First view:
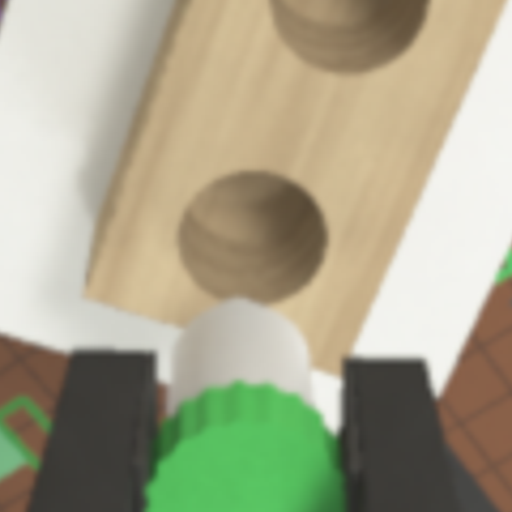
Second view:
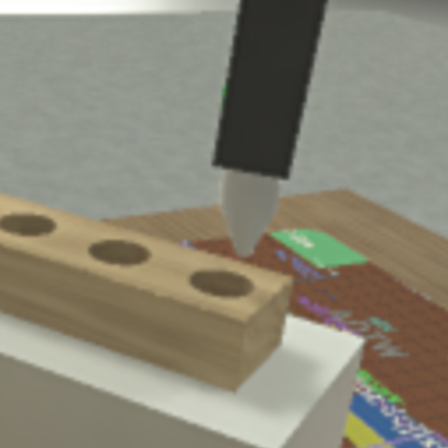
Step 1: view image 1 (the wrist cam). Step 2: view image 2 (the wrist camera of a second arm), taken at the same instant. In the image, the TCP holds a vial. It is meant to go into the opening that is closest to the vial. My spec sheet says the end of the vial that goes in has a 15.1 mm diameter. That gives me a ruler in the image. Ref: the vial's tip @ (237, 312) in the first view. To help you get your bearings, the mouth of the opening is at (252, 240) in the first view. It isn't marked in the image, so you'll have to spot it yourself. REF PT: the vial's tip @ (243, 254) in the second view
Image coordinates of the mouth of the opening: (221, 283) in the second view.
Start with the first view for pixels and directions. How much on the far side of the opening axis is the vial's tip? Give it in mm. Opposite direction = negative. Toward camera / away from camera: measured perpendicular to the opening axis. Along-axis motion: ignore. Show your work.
The first view: tip at (237, 312), opening at (252, 240)
The second view: tip at (243, 254), opening at (221, 283)
Let g be the gap along the axis, d the offset away from the first view's camera, and s the offset to the right in the first view
s ≈ -2.0 mm
In the first view it looks 8.3 mm out along the axis: 0.42 g + 0.91 d + 0.01 s = 8.3
In the second view it looks 8.3 mm out along the axis: 0.91 g + 0.41 s = 8.3
Solving: g = 10.0 mm, d = 4.5 mm
So: 4.5

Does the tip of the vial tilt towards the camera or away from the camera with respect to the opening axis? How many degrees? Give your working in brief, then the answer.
If it were straight, the vial would be seen about 27° from end-on
It's seen about 25° from end-on
Its back end leans 27 - 25 = 2° towards the camera, so its tip points away from the camera
So: 2° away

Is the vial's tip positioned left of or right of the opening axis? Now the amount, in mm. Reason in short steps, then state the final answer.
Tip at (237, 312), opening at (252, 240)
Gap along the axis ≈ 10.0 mm
Pushed straight in, it lands at (236, 274)
Its miss has a component of 17.0 px left
Scale that way ≈ 8.33 px/mm
Offset = 17.0 / 8.33 = 2.0 mm
So: 2.0 mm left
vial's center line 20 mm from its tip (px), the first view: (241, 394)
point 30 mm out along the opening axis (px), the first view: (257, 362)
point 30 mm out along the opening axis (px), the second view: (237, 176)
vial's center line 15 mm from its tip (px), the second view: (249, 199)
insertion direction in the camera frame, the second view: [-0.09, 0.87, 0.48]
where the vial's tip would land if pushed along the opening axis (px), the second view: (237, 288)

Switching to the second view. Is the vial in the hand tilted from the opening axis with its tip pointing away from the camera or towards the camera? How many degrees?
1° towards

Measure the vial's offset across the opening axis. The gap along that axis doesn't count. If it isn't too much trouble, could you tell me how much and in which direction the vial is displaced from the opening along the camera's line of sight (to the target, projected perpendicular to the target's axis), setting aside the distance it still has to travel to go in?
2.0 mm toward the camera

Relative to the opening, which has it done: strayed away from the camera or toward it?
toward
